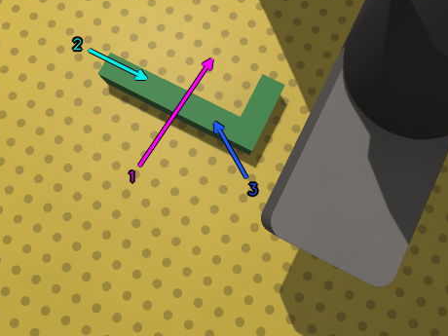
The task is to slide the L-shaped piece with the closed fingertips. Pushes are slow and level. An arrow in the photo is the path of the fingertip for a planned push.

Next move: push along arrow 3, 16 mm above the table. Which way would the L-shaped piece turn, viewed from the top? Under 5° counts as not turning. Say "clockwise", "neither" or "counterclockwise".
counterclockwise
